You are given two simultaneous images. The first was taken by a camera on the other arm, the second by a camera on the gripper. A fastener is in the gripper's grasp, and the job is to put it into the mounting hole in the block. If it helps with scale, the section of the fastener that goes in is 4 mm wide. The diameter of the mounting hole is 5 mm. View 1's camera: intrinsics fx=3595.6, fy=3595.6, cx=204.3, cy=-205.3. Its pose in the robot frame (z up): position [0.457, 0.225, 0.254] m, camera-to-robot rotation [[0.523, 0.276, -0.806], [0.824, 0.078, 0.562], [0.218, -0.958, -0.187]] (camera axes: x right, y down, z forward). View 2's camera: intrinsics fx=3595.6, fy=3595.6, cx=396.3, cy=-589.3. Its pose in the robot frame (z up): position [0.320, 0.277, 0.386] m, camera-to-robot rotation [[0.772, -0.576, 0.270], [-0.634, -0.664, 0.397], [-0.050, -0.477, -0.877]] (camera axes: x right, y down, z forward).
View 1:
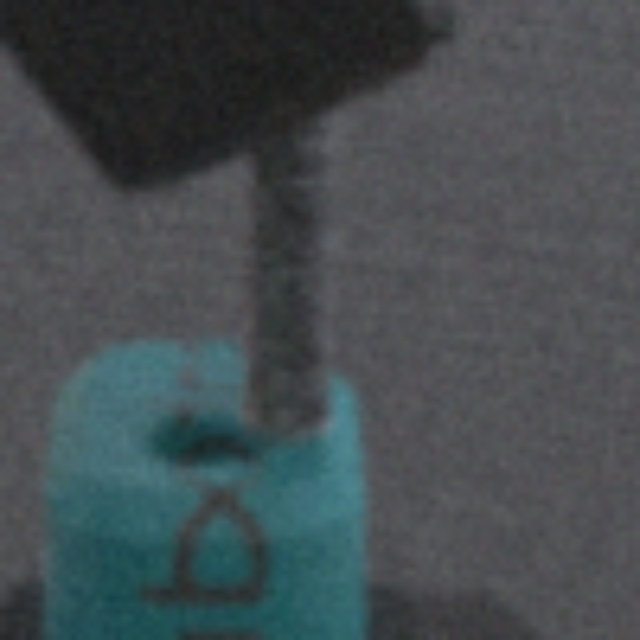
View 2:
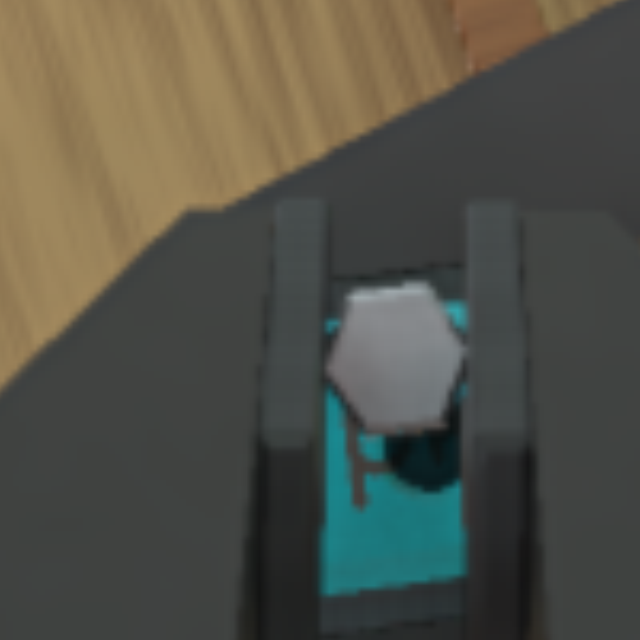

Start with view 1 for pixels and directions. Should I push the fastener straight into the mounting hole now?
No. Move the fastener 3.6 mm to the left and 1.4 mm toward the viewer. Then push it straight in.
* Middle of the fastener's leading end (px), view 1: (287, 423)
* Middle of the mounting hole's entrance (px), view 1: (204, 438)
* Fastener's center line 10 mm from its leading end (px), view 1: (288, 202)
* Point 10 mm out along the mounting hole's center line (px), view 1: (204, 216)
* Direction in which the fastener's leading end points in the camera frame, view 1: [0.00, 0.98, 0.21]
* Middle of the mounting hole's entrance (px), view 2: (430, 441)
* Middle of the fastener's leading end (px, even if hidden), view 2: (395, 373)
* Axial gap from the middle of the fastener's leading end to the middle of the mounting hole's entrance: 0.2 mm
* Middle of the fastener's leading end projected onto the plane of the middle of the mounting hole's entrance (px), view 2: (395, 373)
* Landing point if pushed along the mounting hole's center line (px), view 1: (287, 426)
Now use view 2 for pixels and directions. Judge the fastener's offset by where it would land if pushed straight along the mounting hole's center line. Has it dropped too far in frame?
No
